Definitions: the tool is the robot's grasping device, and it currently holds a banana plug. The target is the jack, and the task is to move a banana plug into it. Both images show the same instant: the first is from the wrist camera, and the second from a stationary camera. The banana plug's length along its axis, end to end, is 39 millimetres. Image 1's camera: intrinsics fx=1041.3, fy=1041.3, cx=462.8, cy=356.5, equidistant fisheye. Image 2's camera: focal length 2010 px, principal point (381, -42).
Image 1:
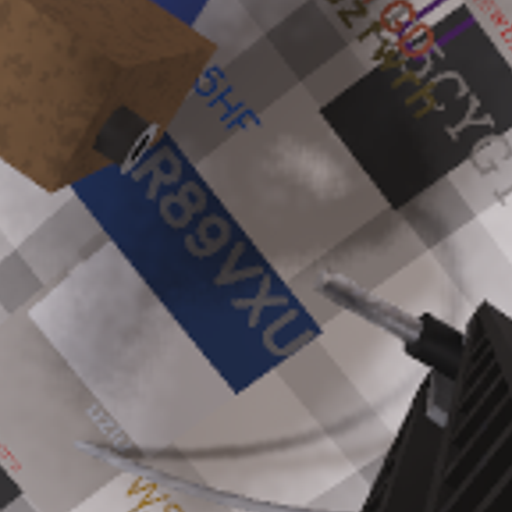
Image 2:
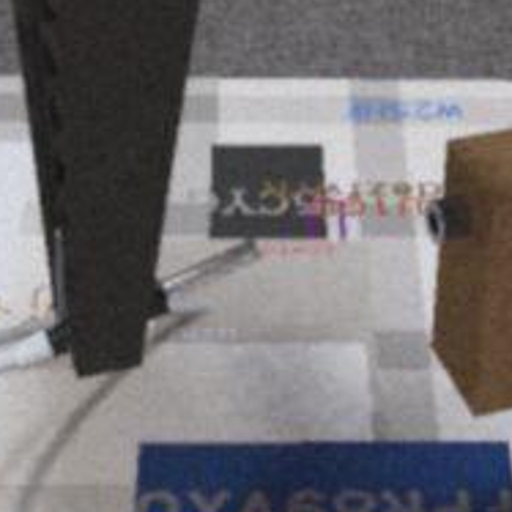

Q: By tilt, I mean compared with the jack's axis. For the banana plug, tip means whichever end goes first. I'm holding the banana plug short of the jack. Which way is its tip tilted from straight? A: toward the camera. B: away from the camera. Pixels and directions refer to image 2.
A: A
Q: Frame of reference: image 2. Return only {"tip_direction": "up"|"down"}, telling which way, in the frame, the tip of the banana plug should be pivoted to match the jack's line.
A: {"tip_direction": "down"}
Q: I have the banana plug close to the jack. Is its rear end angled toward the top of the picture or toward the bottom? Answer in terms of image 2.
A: Bottom
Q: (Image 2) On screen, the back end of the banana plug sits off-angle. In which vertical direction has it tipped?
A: Down
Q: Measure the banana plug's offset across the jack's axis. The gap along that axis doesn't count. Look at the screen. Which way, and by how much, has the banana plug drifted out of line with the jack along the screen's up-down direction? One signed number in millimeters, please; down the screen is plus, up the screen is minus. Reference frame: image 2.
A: -1.7 mm
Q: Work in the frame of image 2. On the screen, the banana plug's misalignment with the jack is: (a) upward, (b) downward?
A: (a) upward
